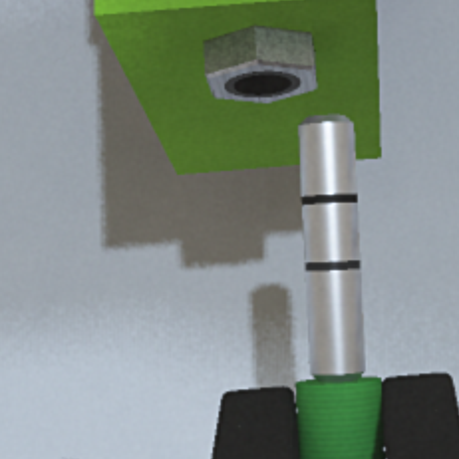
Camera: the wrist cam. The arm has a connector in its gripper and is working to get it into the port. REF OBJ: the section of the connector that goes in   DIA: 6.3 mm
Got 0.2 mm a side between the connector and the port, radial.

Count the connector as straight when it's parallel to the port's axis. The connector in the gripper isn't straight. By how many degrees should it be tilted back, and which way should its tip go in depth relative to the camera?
13°, tip away from the camera
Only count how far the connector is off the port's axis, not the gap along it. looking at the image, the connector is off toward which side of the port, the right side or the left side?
the right side
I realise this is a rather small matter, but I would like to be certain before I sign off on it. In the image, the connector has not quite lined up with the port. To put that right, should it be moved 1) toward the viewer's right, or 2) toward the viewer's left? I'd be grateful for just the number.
2
